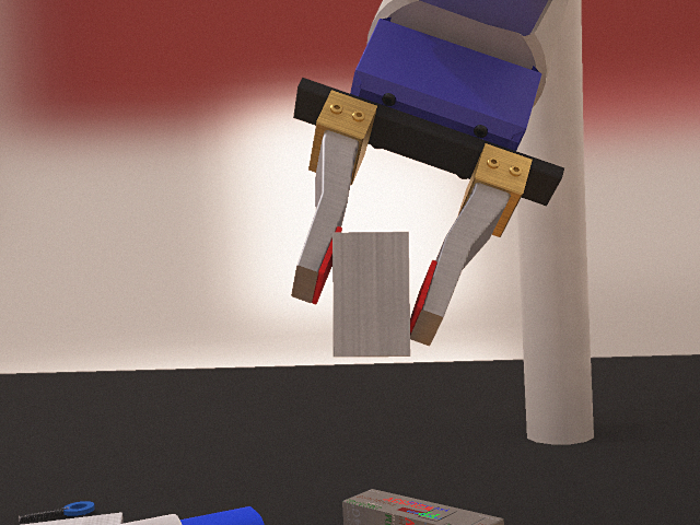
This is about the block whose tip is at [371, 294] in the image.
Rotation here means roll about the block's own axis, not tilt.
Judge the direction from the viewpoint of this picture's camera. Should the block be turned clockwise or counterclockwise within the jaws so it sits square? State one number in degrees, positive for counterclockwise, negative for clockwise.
-20.2
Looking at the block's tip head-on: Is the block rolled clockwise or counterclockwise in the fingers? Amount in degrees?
20.2° counterclockwise
